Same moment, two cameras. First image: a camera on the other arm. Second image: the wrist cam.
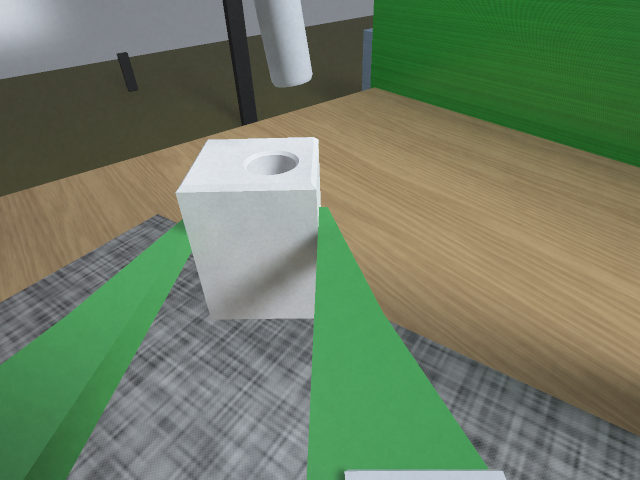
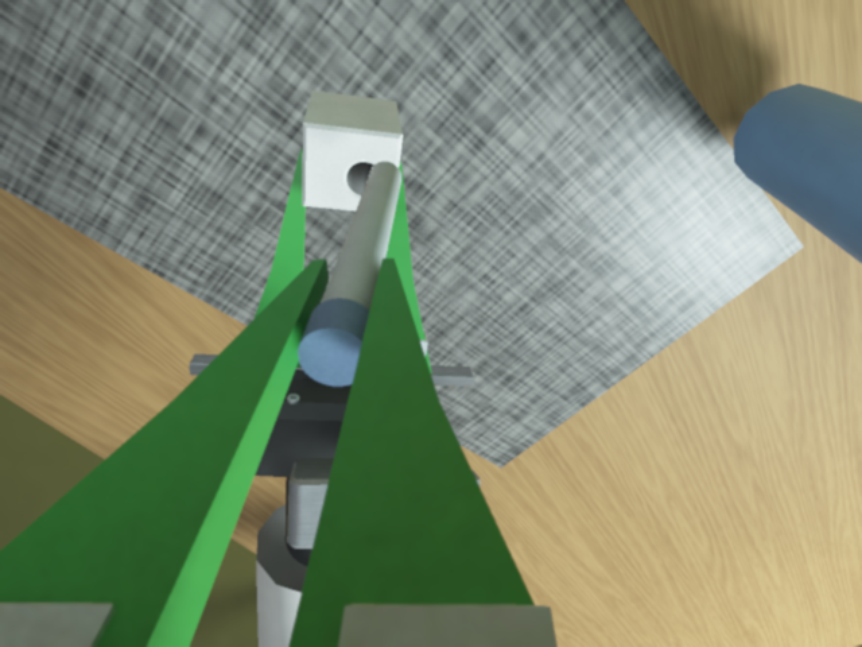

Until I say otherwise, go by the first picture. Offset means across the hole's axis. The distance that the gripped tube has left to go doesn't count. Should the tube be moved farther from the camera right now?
No

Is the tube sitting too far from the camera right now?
Yes

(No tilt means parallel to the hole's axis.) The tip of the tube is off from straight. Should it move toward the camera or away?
away

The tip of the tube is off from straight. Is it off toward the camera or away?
toward

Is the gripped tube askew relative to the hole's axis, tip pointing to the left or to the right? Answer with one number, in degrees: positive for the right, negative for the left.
7

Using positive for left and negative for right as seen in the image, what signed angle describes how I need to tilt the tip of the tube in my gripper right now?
7°
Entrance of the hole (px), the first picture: (271, 162)
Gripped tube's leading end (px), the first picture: (292, 81)
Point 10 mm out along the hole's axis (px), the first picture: (266, 122)
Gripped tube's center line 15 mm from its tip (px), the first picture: (278, 9)
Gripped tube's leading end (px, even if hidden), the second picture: (385, 175)
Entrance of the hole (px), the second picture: (364, 180)
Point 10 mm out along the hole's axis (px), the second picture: (364, 191)
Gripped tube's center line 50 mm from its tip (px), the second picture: (365, 246)
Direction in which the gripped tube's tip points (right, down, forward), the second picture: [0.02, -0.55, 0.84]
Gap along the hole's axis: 16.5 mm
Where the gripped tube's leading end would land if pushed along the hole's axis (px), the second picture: (384, 157)
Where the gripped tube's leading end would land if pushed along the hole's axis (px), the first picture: (297, 147)
